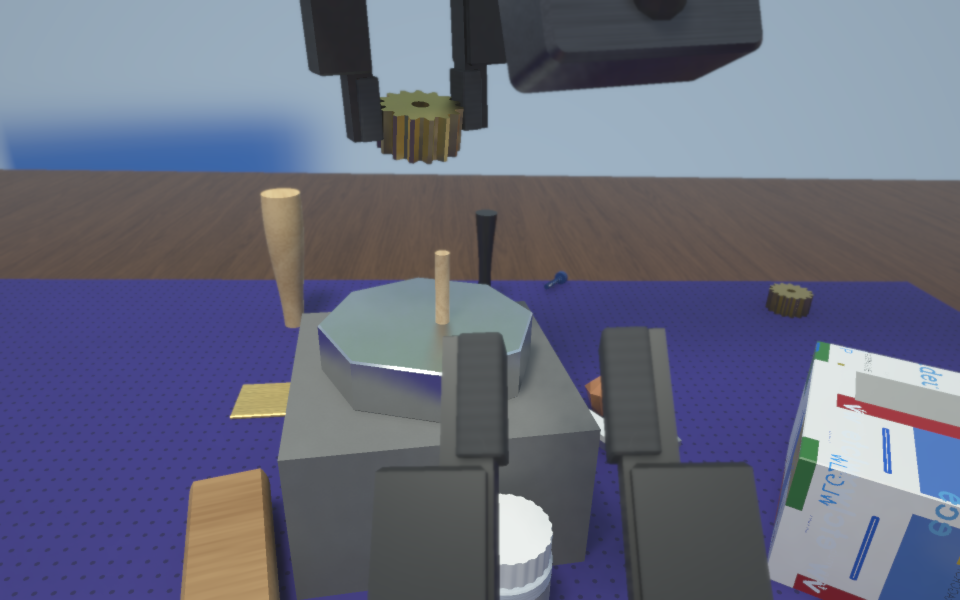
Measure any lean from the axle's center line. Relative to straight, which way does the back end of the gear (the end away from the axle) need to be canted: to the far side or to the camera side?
Far side

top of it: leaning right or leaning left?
right

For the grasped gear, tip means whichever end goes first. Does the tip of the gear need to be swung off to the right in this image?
Yes.

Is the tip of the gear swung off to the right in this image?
No.

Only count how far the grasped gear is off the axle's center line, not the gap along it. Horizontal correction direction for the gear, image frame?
right

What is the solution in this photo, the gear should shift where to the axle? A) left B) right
B

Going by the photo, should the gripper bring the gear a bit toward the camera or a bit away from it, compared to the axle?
A bit toward the camera, 5.9 mm.

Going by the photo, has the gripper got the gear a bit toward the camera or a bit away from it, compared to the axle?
A bit away from the camera, 5.9 mm.
